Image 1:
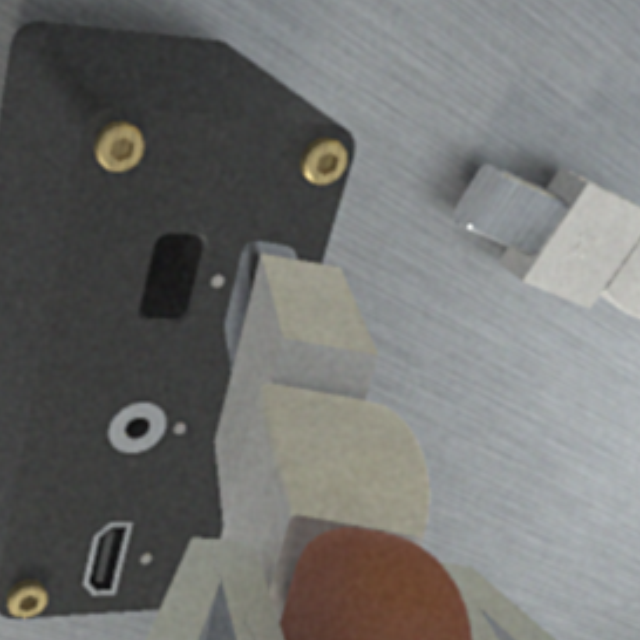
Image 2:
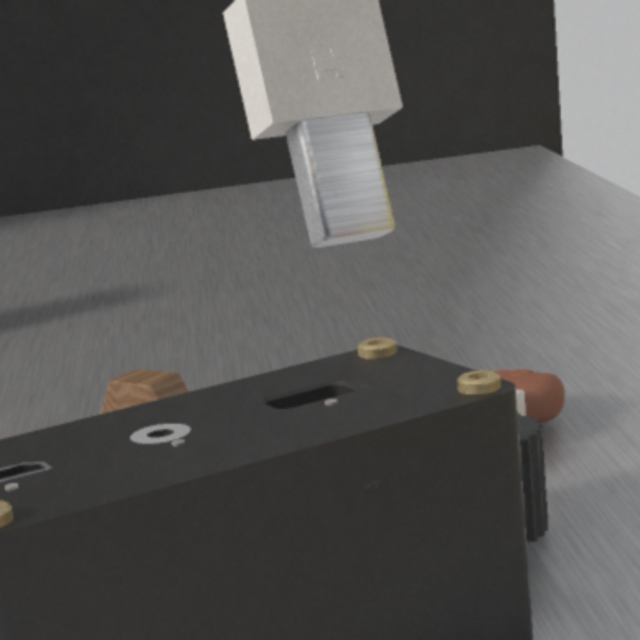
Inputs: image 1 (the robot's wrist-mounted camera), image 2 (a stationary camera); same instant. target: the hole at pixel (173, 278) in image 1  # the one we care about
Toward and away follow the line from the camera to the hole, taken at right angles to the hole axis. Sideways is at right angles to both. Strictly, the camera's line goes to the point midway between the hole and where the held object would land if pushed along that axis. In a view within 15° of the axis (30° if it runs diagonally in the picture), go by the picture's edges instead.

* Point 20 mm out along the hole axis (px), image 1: (223, 346)
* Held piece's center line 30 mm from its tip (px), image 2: (313, 60)
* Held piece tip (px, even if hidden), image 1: (259, 290)
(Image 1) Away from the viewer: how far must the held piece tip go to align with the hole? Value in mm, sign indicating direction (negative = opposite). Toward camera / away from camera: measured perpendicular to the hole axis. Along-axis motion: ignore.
7
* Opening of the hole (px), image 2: (310, 394)
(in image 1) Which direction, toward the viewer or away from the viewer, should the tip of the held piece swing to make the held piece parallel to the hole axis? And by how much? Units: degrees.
Toward, 17°
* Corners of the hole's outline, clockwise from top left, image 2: (260, 399), (337, 380), (360, 389), (281, 409)
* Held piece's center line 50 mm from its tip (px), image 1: (313, 515)
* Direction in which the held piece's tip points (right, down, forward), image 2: [0.22, 0.98, 0.00]
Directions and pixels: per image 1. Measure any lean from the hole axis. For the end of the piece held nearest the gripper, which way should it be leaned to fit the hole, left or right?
right
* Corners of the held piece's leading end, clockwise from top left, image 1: (245, 239), (296, 248), (272, 339), (223, 330)
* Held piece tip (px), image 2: (353, 238)
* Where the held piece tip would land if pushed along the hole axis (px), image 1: (191, 212)
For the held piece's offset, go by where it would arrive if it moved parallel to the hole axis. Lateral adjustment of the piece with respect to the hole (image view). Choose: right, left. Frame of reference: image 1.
Left
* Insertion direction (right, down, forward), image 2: [0.12, 0.93, 0.34]
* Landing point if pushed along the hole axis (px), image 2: (368, 380)
